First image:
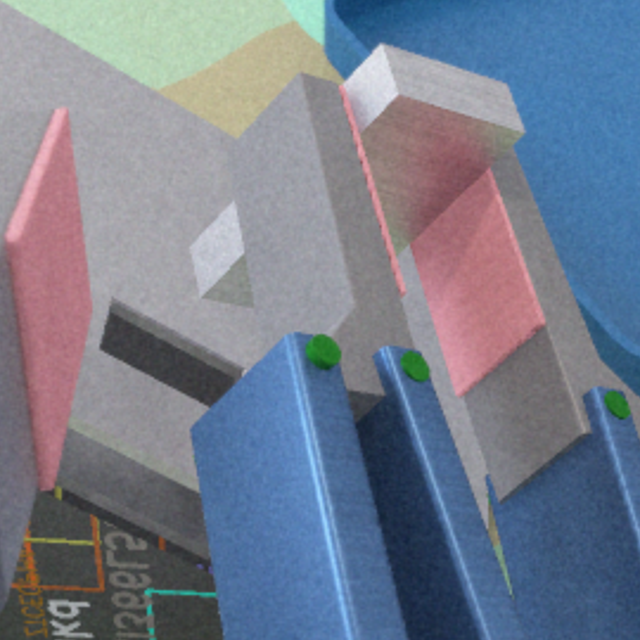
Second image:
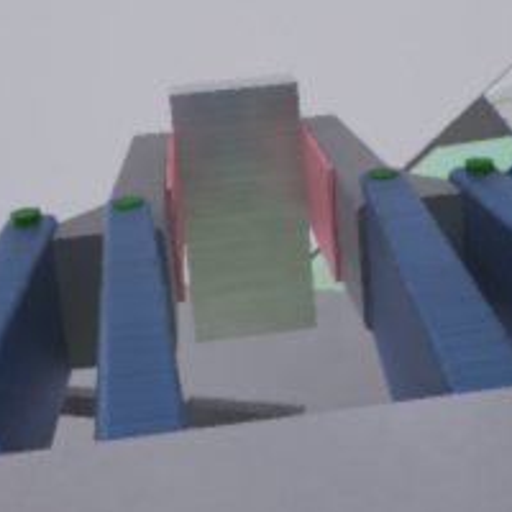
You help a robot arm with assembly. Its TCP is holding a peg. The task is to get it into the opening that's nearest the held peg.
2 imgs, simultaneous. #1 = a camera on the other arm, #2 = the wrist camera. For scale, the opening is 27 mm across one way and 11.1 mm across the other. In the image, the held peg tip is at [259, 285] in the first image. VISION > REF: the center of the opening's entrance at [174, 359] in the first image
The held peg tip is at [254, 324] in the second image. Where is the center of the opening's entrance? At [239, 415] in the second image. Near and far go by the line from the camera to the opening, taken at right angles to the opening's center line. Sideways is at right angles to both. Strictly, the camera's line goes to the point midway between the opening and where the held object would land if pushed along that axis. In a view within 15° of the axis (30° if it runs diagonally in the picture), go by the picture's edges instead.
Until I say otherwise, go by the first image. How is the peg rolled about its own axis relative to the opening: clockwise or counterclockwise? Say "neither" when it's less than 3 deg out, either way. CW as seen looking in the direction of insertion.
Counterclockwise
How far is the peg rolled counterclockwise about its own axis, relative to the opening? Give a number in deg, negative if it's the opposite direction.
20.9
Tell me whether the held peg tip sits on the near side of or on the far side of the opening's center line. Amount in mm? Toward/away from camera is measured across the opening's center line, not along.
6.4 mm to the far side
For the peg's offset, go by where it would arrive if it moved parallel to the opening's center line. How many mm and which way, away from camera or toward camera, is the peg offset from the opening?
6.4 mm away from the camera.
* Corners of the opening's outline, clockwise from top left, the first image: [113, 299], [243, 369], [235, 419], [101, 348]
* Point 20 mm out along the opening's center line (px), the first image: [239, 295]
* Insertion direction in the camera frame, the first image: [-0.60, 0.63, 0.49]
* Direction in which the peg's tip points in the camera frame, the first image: [-0.60, 0.65, 0.47]
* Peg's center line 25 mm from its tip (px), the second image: [244, 216]
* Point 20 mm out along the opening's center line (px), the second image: [230, 332]
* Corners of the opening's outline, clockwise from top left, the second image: [190, 395], [304, 405], [293, 437], [172, 425]
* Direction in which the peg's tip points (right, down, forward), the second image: [0.09, 0.98, 0.19]
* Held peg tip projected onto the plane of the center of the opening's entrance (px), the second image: [261, 402]
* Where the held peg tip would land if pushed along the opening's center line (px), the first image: [197, 346]
